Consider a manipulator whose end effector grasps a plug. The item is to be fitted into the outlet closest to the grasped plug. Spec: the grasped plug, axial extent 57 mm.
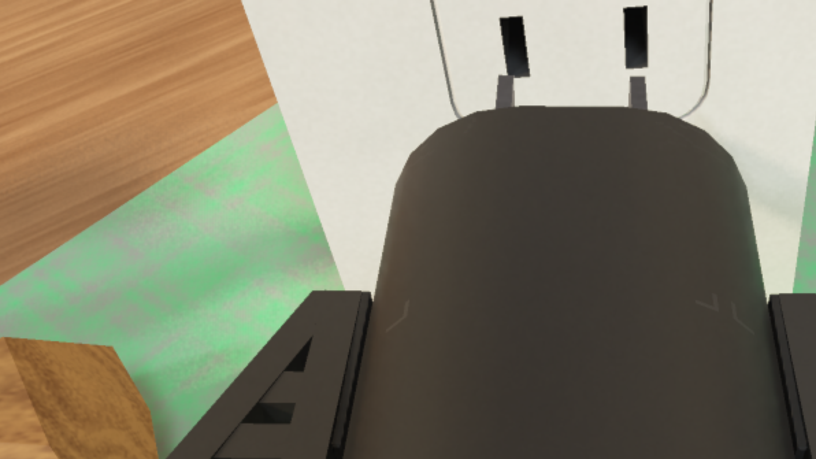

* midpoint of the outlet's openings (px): [575, 43]
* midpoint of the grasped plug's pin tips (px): [571, 101]
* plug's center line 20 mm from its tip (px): [570, 234]
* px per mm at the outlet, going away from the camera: 8.5
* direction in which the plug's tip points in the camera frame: [0.00, -0.75, 0.66]
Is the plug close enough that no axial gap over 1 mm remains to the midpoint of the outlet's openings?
no
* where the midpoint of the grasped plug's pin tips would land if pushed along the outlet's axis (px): [569, 48]
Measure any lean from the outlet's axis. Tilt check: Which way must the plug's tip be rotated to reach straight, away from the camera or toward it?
The tip must be rotated 2° toward the camera.
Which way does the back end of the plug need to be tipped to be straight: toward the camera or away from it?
The back end needs to be tipped away from the camera.
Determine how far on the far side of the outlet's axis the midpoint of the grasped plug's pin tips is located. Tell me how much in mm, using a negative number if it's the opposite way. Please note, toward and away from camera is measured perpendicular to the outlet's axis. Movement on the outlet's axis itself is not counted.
1
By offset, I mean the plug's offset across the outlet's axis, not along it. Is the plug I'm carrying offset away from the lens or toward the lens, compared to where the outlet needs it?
It's offset away from the lens.
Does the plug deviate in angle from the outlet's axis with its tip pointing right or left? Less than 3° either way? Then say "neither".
neither
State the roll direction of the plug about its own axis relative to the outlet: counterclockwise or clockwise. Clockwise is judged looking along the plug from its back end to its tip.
clockwise
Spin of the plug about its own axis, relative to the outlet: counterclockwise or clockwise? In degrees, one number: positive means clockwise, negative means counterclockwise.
5
